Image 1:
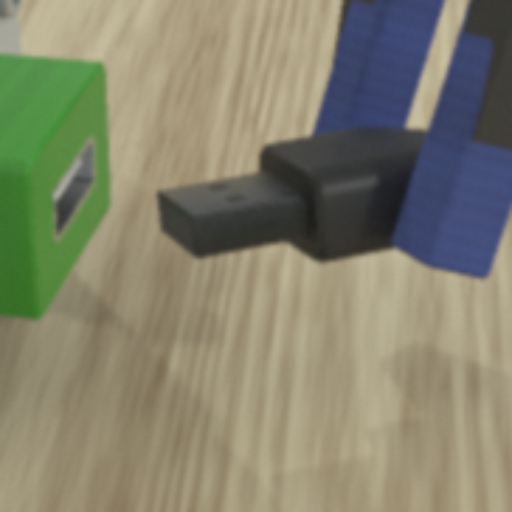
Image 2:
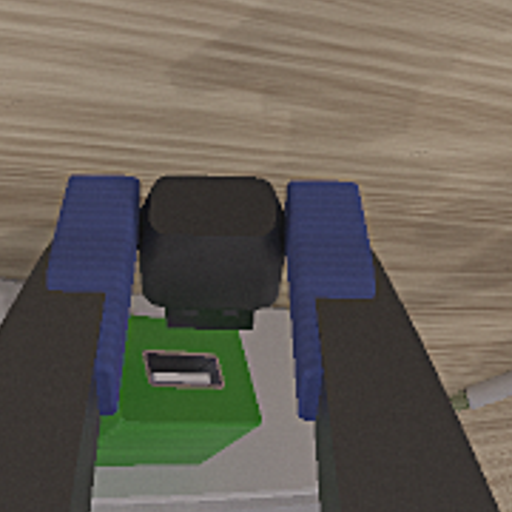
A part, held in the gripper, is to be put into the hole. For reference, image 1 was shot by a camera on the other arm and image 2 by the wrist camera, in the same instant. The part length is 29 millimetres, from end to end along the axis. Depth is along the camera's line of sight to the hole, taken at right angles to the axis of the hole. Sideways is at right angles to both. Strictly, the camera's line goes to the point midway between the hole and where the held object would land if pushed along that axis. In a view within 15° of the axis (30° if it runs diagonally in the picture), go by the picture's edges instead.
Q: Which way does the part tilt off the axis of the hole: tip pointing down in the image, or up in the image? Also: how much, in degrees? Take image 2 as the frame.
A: down, 17.7°
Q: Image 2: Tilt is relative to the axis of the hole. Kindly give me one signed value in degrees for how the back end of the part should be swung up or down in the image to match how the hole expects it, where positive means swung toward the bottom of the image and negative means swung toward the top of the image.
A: +17.7°
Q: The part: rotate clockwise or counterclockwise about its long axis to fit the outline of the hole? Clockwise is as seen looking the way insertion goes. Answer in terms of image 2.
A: counterclockwise
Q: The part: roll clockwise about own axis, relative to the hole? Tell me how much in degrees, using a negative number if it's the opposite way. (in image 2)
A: +13.8
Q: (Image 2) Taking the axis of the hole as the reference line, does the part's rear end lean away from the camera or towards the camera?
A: towards
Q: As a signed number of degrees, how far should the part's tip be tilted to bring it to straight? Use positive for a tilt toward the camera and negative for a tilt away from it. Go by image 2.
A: +28.4°
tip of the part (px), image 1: (174, 224)
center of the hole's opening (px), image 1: (74, 188)
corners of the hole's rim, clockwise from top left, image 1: (91, 139), (93, 181), (56, 238), (53, 195)
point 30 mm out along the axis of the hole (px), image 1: (374, 219)
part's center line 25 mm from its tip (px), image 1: (406, 180)
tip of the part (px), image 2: (210, 315)
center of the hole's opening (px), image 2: (184, 369)
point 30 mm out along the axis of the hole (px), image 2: (310, 265)
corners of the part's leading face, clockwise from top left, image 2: (167, 299), (253, 302), (253, 331), (166, 329)
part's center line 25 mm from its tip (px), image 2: (212, 223)
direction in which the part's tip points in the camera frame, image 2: [-0.03, 0.52, 0.85]
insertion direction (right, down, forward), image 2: [-0.55, 0.54, 0.63]
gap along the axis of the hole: 10.0 mm
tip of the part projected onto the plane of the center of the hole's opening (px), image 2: (173, 347)
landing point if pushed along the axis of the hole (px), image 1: (79, 214)
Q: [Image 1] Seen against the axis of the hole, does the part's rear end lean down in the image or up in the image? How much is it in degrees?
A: up, 16.0°
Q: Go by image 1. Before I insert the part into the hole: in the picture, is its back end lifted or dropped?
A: Lifted
